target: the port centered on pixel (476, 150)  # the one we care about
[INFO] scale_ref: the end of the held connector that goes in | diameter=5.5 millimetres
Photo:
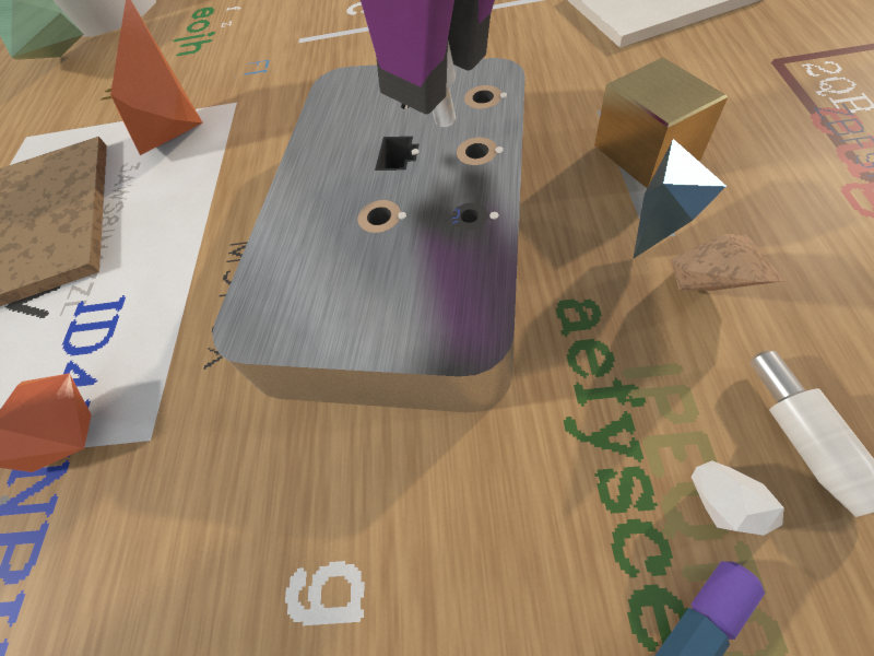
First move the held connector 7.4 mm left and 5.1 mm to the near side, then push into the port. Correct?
No. That move goes the wrong way. Swing the held connector's top 6.4 degrees right and 5.7 degrees to the near side, pivoting on its tip. Move the held connector 7.4 mm right and 5.1 mm to the near side. Then slide it straight in.
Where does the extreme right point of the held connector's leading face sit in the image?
(453, 121)
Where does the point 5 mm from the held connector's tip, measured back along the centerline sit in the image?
(442, 104)
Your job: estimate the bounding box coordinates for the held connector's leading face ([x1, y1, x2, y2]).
[439, 118, 453, 127]
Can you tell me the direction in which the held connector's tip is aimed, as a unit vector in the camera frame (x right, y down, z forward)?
[0.24, 0.58, 0.78]
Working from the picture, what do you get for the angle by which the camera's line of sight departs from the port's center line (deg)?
50.9 degrees
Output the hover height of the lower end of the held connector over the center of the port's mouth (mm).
6.0 mm
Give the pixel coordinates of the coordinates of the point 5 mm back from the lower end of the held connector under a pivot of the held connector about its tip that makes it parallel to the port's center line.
(444, 105)
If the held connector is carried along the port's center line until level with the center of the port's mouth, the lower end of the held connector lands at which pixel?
(448, 141)
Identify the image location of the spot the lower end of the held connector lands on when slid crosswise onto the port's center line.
(475, 131)
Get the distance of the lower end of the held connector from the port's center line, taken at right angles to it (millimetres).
9.0 mm
